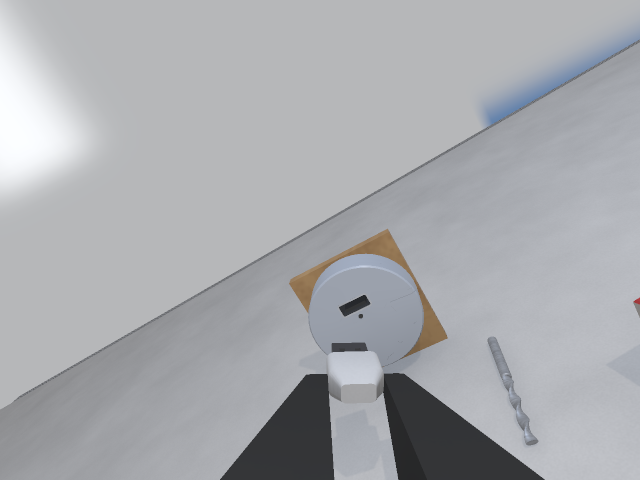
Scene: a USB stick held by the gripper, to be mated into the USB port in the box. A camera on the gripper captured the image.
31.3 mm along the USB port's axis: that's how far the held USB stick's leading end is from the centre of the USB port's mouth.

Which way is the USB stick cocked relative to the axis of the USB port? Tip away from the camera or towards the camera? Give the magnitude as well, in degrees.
away, 7°
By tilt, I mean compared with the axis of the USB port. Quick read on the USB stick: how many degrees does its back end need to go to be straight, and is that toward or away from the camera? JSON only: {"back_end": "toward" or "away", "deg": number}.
{"back_end": "away", "deg": 7}
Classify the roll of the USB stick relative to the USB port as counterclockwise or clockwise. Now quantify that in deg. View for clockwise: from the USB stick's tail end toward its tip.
clockwise, 30°
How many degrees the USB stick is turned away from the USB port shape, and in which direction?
30° clockwise
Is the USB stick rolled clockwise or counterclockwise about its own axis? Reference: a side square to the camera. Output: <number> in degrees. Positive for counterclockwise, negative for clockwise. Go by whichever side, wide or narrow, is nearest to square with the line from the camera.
-12
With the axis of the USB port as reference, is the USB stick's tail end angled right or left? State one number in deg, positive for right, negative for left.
7
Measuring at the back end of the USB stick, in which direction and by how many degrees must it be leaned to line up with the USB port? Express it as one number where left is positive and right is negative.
+7°
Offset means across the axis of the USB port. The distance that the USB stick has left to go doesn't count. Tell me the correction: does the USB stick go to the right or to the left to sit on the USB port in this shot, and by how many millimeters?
To the right, 2.1 millimeters
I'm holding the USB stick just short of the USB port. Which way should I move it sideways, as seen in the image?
Right.
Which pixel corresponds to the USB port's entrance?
(354, 305)
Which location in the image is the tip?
(348, 348)
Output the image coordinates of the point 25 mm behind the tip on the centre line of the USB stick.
(356, 385)
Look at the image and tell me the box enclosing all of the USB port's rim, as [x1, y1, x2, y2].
[338, 294, 370, 316]
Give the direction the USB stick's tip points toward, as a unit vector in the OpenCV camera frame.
[-0.04, -0.20, 0.98]
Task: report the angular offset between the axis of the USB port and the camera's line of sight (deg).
26°
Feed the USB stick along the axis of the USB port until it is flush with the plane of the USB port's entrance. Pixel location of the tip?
(349, 308)
